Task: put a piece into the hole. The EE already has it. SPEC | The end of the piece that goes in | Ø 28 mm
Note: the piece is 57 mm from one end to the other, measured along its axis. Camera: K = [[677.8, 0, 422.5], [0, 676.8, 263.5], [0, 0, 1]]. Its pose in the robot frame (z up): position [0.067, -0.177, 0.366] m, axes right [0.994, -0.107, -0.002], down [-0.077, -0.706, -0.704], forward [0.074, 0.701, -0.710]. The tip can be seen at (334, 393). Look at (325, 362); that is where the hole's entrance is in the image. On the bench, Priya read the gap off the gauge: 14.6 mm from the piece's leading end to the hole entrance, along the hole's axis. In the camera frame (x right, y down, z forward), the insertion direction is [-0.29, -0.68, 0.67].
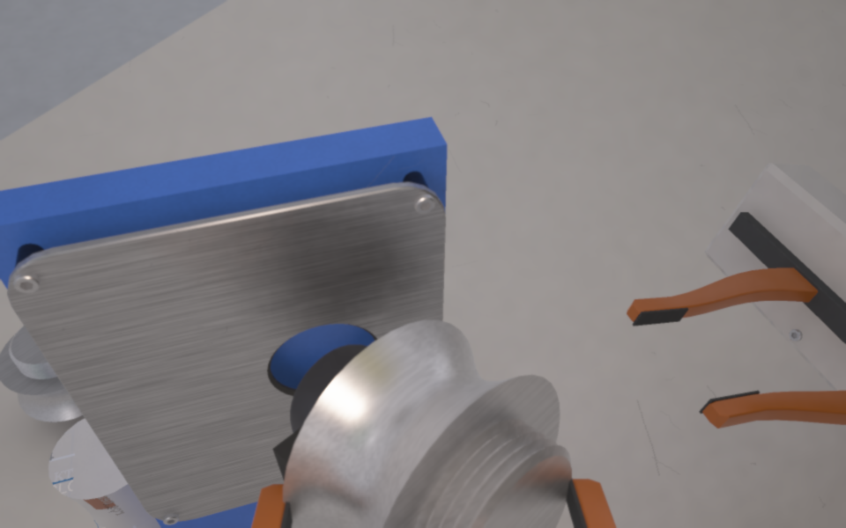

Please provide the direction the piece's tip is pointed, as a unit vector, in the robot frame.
[-0.63, 0.76, -0.17]
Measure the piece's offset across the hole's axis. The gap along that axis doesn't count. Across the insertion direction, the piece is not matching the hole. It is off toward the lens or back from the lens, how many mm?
Toward the lens, 6.4 mm.
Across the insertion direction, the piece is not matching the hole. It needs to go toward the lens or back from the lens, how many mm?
Back from the lens, 6.4 mm.
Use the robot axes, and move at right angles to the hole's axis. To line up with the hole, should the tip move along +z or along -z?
-z
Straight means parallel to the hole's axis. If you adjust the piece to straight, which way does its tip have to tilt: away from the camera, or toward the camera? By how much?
Toward the camera, 9 degrees
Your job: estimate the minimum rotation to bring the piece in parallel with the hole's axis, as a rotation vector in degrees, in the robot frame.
[10, 2, -29]
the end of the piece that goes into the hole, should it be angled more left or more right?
right
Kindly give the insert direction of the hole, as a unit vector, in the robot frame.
[-0.19, 0.98, 0.00]
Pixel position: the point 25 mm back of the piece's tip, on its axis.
(405, 447)
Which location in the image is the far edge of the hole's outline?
(333, 392)
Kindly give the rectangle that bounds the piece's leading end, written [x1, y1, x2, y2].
[290, 344, 375, 441]
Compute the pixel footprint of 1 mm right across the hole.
3.8
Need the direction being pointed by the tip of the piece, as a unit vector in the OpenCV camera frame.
[-0.71, -0.37, 0.60]
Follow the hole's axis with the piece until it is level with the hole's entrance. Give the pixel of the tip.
(323, 347)
